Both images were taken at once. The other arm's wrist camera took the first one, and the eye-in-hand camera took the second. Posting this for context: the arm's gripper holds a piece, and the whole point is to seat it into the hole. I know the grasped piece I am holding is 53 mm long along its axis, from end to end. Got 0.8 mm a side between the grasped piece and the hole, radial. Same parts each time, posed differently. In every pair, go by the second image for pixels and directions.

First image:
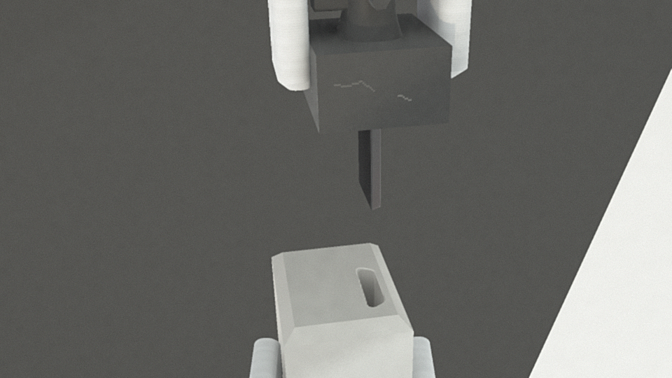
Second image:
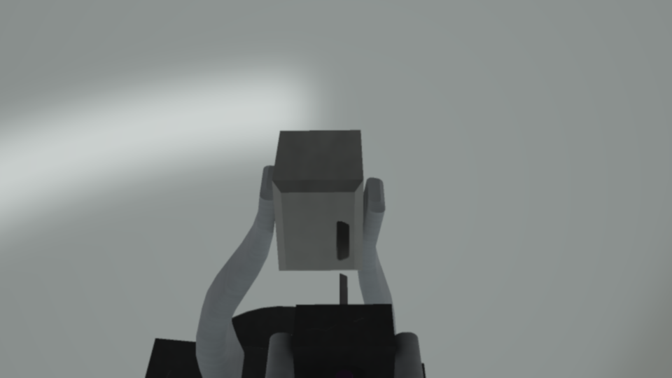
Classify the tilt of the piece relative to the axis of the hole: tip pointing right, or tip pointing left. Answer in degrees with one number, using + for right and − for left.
0.0
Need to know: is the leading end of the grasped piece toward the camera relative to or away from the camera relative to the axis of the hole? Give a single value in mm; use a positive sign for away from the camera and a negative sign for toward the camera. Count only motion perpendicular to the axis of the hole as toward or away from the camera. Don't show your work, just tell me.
0.0
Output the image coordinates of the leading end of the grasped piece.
x=343, y=290
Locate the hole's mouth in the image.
x=343, y=241

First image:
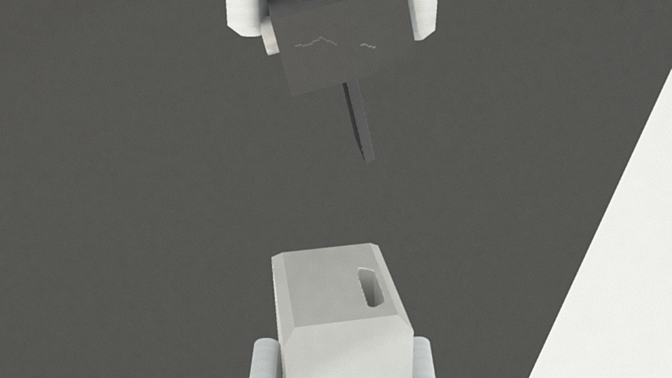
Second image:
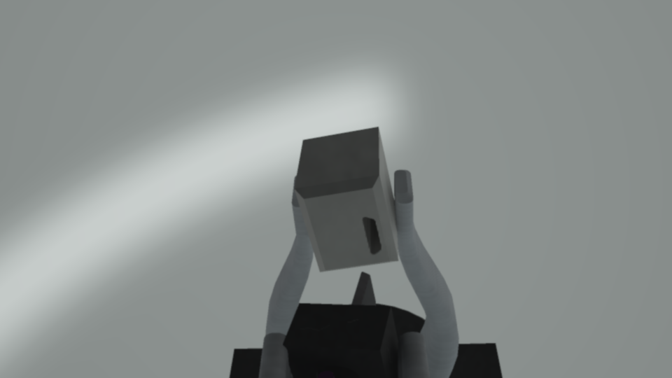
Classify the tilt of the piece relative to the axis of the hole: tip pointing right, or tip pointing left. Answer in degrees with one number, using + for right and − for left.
11.2
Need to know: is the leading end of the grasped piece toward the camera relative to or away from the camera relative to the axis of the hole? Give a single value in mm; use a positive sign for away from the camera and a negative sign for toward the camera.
-4.7
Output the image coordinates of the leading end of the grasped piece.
x=369, y=288
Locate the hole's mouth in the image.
x=372, y=235

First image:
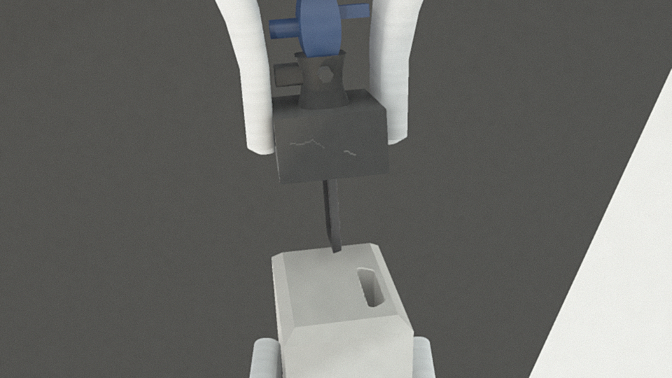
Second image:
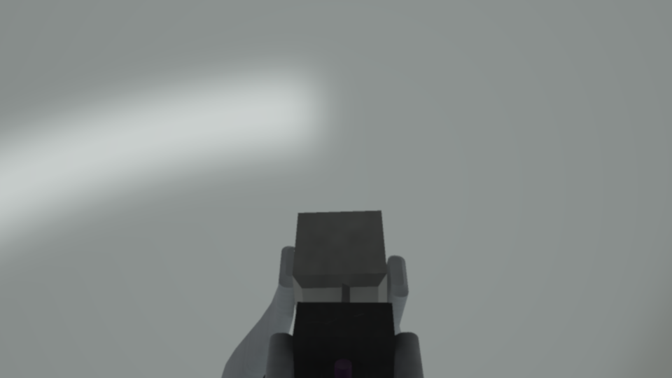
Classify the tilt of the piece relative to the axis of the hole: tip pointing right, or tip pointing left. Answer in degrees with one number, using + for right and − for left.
1.0
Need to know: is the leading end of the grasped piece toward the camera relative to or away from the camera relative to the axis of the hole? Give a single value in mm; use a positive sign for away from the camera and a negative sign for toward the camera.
-13.9
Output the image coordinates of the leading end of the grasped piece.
x=346, y=302
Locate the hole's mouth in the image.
x=366, y=332

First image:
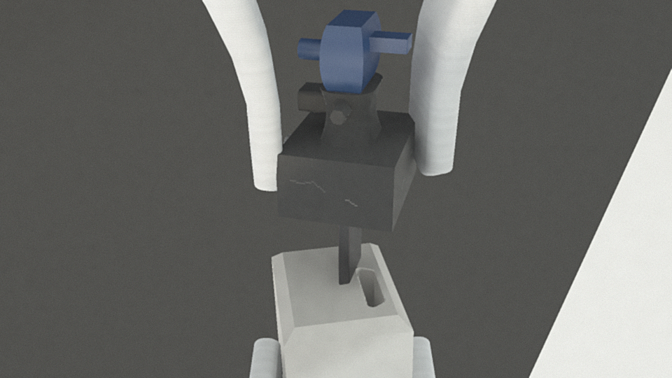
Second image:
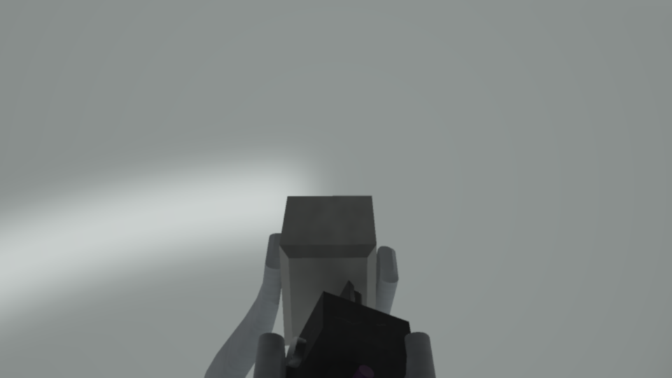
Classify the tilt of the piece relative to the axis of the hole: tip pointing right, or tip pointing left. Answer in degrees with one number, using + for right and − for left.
-1.0
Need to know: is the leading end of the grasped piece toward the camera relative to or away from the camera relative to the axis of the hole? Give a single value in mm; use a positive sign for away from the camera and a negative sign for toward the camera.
-5.1
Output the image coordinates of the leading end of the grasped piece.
x=342, y=298
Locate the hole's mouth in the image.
x=354, y=311
